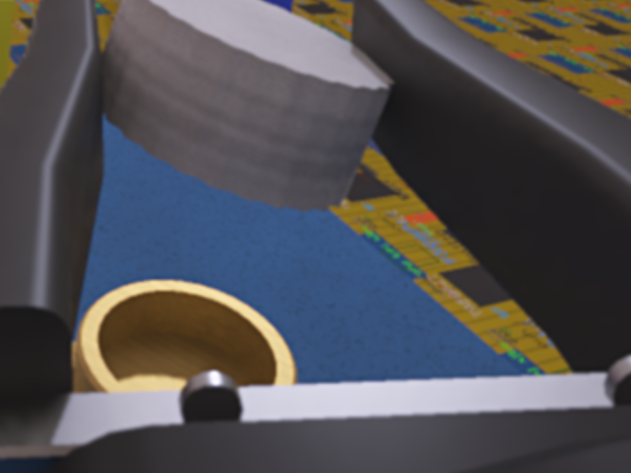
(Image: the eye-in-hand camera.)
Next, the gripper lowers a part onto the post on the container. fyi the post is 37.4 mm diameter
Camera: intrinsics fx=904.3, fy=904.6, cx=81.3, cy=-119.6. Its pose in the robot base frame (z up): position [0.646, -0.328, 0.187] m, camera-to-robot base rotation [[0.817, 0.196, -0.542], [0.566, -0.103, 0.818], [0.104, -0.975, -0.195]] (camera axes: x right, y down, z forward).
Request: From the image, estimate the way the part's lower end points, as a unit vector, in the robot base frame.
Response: [-0.16, -0.19, -0.97]
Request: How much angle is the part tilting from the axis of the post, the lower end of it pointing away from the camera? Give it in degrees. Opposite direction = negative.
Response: -7
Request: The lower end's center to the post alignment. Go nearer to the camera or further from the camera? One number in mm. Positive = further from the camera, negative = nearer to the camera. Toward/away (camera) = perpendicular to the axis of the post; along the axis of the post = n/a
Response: -0.1
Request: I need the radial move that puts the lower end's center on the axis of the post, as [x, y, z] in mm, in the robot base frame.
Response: [0.3, 0.0, 0.0]
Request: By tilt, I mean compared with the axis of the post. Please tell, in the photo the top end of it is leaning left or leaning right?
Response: right
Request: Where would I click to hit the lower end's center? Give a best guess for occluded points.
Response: (215, 133)
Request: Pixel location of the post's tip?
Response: (186, 348)
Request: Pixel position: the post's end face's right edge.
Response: (293, 373)
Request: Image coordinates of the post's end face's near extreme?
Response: (175, 427)
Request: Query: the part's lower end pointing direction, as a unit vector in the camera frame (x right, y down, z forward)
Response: [-0.34, 0.93, 0.12]
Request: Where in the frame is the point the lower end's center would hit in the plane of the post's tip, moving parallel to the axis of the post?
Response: (184, 347)
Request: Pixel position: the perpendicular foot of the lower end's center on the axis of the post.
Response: (217, 134)
